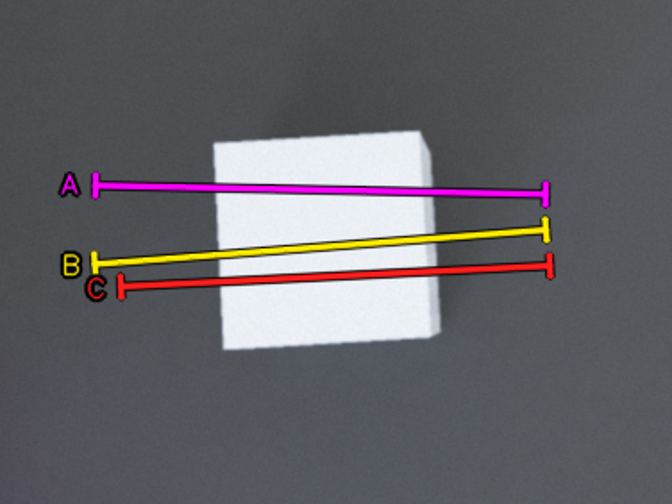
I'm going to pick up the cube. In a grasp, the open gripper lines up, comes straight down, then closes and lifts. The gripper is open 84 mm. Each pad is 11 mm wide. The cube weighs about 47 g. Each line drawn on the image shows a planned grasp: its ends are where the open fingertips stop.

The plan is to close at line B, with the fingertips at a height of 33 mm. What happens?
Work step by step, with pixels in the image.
Open fingertips: (94, 264) and (545, 229)
Way in: clear.
The fingers overlap it by 5 mm from their tips.
Width at the pads: 36 mm
Once gripped, the pads press on it head-on.
Weight: about 47 g
Center of mass: (335, 244), 1 mm horizontally from the middle of where it's gripped
The pads can hold that.
Answer: It's held firmly, and lifts cleanly.
